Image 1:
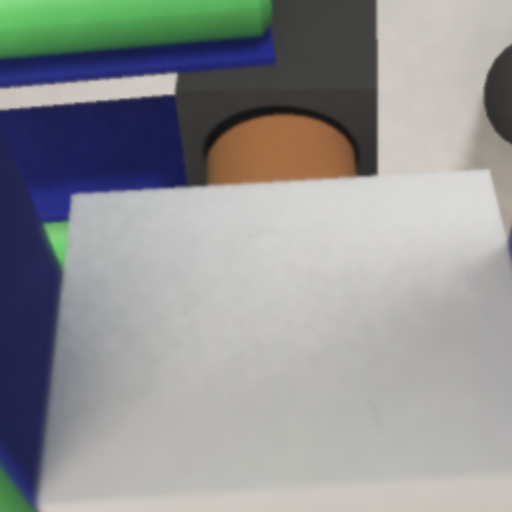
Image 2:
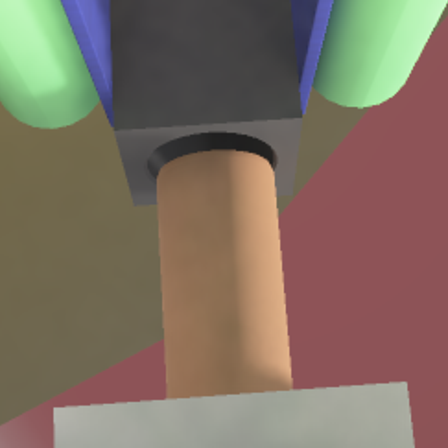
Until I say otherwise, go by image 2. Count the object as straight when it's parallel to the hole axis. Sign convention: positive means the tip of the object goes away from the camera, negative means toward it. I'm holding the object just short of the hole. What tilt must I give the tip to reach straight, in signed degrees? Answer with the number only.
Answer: 5

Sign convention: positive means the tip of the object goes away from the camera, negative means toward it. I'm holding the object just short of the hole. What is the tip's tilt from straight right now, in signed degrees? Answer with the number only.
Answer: -5
